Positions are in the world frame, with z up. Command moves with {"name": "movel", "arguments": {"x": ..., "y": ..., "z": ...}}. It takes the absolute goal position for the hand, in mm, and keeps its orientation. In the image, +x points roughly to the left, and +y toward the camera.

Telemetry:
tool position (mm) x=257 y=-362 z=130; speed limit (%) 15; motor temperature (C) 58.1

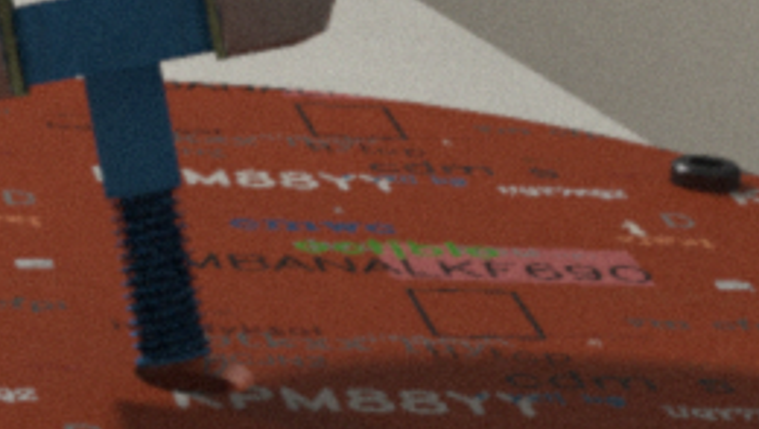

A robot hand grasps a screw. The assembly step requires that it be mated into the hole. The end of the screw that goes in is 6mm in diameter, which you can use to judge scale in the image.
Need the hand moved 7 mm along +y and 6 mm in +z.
{"name": "movel", "arguments": {"x": 257, "y": -355, "z": 136}}
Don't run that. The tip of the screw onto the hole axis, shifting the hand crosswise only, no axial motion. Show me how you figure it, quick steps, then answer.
Now at x=257 y=-362 z=130
Move by x=-2 y=0 z=0
x: 257 - 2 = 255
y: -362 + 0 = -362
z: 130 + 0 = 130
Answer: {"name": "movel", "arguments": {"x": 255, "y": -362, "z": 130}}
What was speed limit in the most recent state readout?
15%
